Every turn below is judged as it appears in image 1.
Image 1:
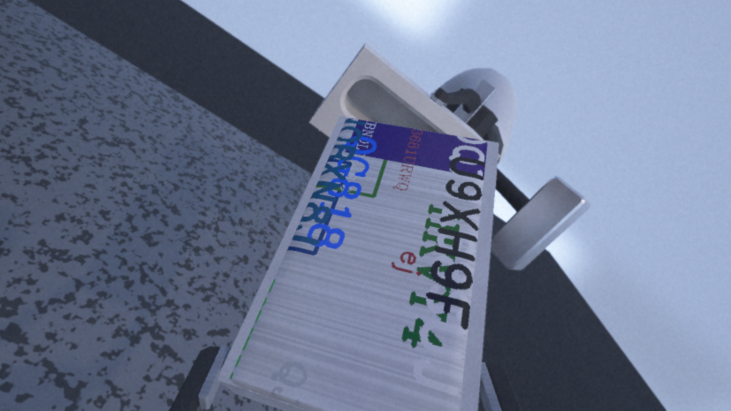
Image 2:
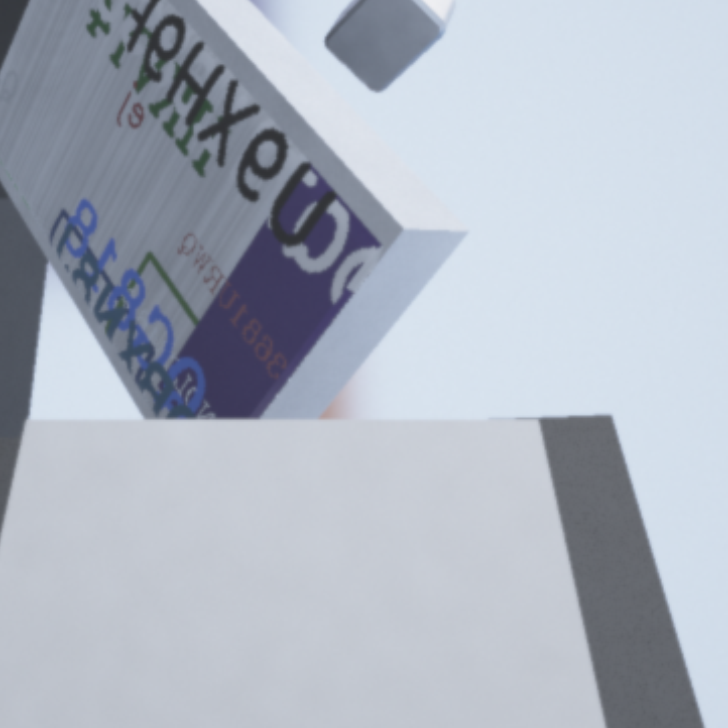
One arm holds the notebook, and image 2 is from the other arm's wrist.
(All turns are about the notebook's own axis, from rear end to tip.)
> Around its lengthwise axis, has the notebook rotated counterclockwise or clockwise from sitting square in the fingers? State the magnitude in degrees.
3.6° counterclockwise
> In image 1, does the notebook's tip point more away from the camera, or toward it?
Away
